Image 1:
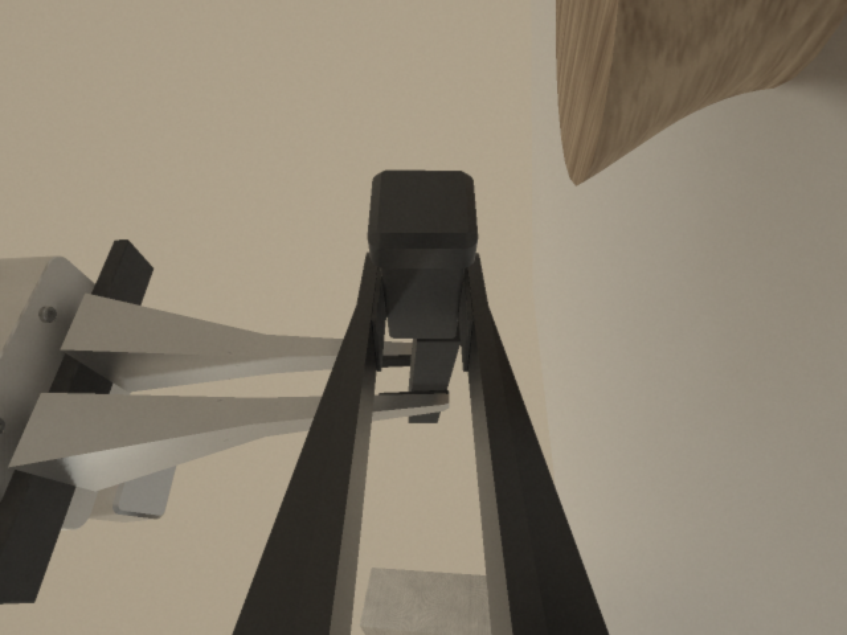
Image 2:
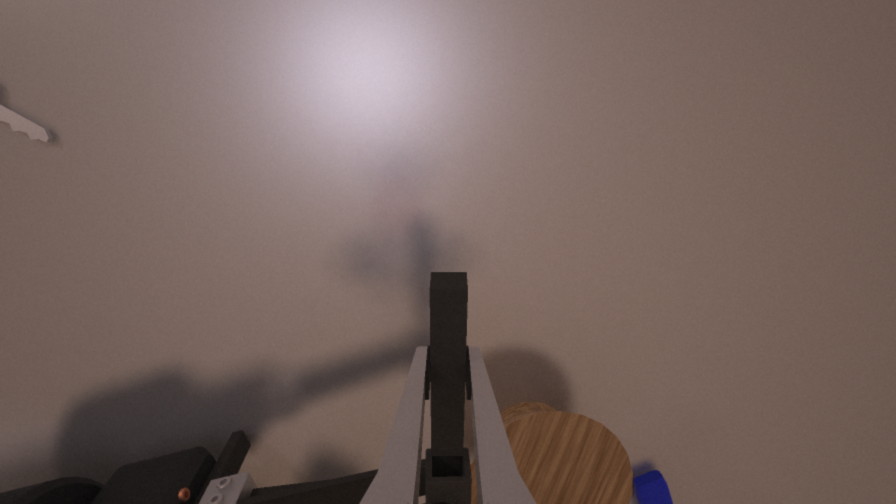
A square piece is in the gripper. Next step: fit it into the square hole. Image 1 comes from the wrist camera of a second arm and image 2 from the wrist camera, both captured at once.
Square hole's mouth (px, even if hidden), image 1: [422, 311]
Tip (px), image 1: [437, 322]
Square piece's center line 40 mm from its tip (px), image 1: [426, 384]
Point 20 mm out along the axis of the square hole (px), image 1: [422, 349]
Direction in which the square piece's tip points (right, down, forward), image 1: [0.06, -0.52, -0.85]
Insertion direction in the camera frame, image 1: [0.00, -0.52, -0.85]
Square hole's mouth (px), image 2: [447, 463]
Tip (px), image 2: [447, 443]
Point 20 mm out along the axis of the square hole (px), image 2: [448, 416]
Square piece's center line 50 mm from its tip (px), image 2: [448, 320]
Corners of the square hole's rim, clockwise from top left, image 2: [431, 452], [462, 451], [465, 476], [431, 477]
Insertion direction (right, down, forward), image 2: [0.00, 0.93, 0.36]
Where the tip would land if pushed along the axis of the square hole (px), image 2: [447, 455]
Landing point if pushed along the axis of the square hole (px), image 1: [438, 311]

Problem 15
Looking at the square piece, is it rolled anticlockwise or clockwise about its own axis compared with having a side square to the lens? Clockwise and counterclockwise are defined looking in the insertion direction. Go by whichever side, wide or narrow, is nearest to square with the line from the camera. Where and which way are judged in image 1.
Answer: Clockwise

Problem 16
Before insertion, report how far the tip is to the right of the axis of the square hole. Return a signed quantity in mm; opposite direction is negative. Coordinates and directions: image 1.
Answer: +3.8

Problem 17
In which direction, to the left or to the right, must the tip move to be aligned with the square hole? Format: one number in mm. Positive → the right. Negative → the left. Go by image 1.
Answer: -3.8

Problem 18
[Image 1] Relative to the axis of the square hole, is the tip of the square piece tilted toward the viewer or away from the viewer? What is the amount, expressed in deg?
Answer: 0°

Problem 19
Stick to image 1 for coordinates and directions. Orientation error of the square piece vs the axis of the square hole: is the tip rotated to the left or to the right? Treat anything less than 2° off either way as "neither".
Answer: Right

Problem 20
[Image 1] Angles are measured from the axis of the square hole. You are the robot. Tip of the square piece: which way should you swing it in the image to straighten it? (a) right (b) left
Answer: b
